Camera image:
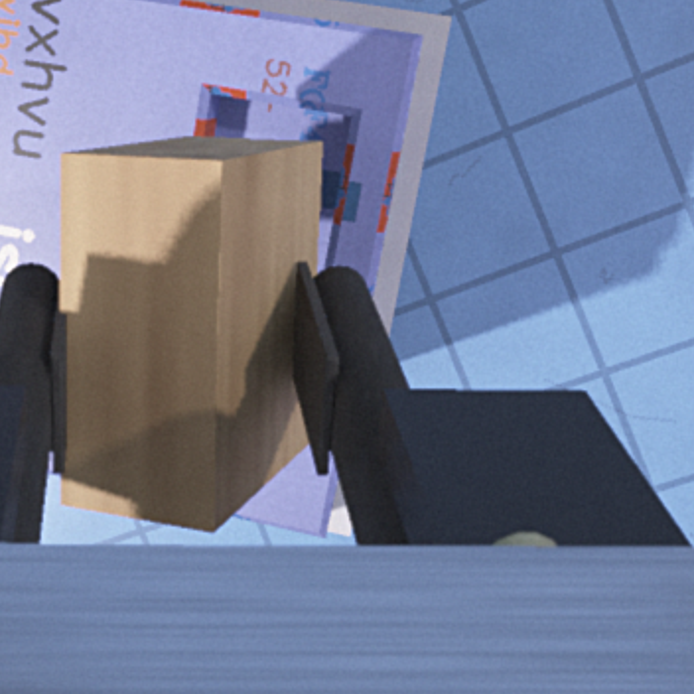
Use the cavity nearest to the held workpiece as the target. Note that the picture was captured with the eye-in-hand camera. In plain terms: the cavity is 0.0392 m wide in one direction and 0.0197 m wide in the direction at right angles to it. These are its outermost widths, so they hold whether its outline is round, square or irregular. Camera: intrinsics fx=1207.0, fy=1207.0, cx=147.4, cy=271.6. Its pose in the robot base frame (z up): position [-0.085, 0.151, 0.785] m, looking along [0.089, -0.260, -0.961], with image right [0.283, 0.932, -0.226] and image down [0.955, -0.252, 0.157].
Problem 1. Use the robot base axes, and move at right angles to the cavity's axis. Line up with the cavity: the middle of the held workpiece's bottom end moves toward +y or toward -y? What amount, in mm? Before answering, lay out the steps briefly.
Move to the right ≈ -2.3 mm, along [0.29, 0.96, 0.00]
Move toward the bottom of the picture ≈ -2.4 mm, along [0.96, -0.29, 0.00]
y: -2.3 × 0.96 + -2.4 × -0.29 = -1.5 mm
Answer: -y, 1.5 mm
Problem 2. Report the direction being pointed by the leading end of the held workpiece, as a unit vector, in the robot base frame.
[0.05, 0.20, -0.98]
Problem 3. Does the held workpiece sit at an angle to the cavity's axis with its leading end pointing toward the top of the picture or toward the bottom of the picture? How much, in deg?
0°
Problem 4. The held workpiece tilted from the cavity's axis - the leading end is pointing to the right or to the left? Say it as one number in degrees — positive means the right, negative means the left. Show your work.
Leading end at (249, 288)
30 mm back along its center line: (146, 338)
If it were straight, that would be at (204, 340)
The difference has a component of 60.2 px to the left
At about 9.88 px/mm, that's 60.2 / 9.88 = 6.1 mm
Its rear end leans asin(6.1 / 30) = 12° that way, so its leading end points to the right
Answer: 12
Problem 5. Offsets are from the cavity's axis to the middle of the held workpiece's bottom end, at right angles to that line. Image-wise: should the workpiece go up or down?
Up
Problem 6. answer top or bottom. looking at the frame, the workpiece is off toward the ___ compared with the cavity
bottom
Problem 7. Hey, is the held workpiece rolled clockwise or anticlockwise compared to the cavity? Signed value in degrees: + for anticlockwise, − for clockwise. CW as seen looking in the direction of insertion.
8
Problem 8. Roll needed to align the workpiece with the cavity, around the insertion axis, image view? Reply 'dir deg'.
cw 8
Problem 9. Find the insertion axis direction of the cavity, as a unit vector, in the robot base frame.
[0.00, 0.00, -1.00]
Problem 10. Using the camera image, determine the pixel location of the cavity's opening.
(255, 244)
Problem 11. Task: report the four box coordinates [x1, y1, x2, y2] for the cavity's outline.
[165, 93, 351, 392]
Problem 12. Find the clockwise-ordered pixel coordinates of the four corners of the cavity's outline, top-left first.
(208, 93), (351, 116), (300, 392), (165, 364)
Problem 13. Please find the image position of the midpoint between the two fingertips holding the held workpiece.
(183, 312)
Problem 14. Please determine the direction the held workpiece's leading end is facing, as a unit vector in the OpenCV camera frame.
[0.42, -0.15, 0.89]
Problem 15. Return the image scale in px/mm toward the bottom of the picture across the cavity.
7.1
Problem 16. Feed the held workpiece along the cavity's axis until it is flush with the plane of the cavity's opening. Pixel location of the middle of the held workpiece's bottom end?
(271, 262)
